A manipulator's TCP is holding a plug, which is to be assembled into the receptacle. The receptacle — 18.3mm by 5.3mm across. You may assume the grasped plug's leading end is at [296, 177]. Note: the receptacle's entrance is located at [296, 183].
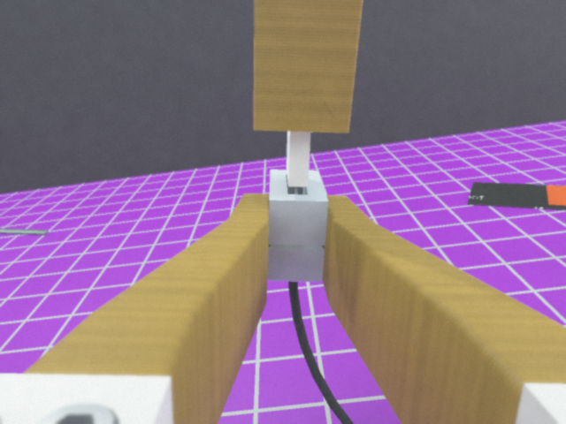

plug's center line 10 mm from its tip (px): [297, 140]
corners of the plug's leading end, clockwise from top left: [286, 168], [303, 168], [307, 187], [288, 187]
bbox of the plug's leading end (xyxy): [286, 168, 307, 187]
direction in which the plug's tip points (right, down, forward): [-0.02, 0.93, 0.37]
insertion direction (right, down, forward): [-0.03, 0.93, 0.37]
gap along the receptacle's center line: 2.7 mm
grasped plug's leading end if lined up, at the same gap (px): [296, 174]
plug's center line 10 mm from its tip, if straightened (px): [298, 140]
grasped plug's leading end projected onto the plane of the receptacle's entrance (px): [296, 186]
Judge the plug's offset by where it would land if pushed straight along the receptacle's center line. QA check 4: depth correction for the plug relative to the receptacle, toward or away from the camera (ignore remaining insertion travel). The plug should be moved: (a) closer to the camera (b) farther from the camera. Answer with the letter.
b
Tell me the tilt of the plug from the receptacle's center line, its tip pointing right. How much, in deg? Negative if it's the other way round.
0
